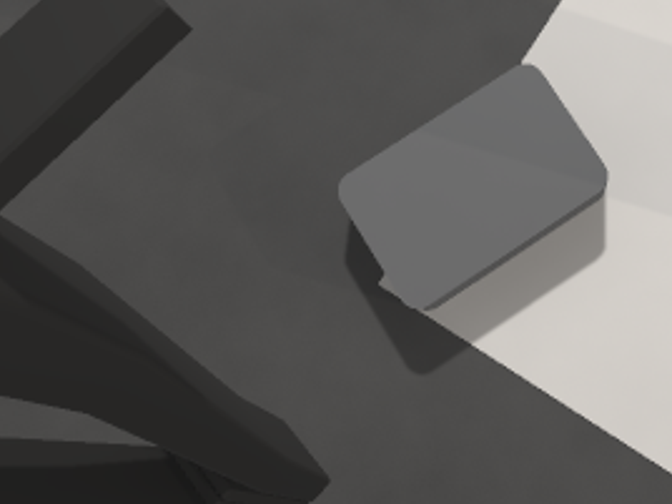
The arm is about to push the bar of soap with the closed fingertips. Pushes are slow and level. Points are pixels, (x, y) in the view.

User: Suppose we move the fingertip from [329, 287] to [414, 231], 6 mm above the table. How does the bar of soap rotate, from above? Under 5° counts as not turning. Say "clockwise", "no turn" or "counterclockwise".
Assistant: no turn
